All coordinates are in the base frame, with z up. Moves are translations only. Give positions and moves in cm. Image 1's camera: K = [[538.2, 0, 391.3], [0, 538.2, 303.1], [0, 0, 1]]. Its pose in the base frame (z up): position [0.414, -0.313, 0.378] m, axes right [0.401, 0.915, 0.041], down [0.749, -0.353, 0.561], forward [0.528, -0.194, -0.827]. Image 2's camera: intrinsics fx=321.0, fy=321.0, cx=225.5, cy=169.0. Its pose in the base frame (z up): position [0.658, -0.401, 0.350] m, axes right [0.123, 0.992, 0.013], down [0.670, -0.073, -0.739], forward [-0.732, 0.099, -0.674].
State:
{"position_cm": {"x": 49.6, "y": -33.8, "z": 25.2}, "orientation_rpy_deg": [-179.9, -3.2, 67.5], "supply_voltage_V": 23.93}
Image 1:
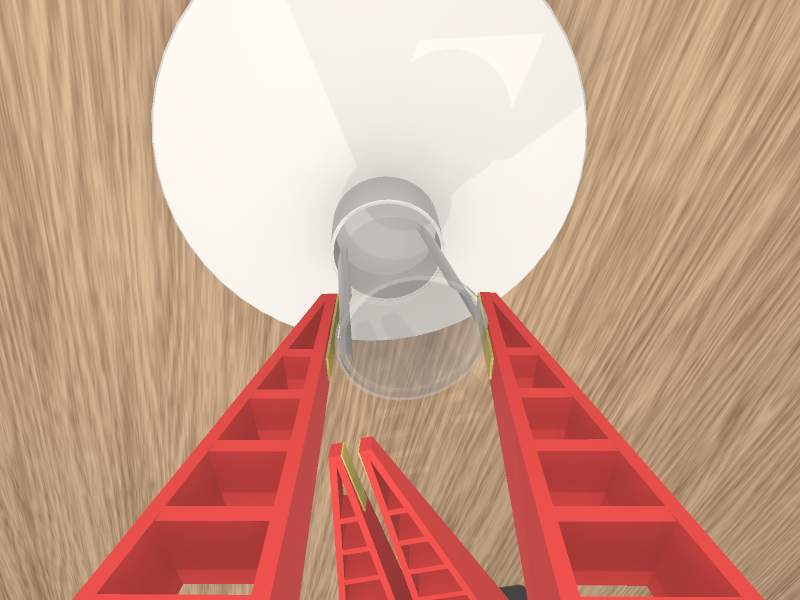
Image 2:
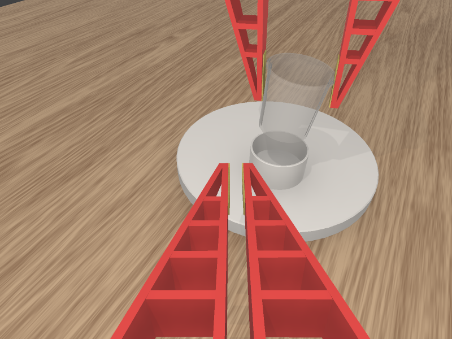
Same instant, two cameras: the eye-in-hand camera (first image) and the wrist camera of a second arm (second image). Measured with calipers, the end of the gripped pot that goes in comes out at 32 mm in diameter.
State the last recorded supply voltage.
23.93 V
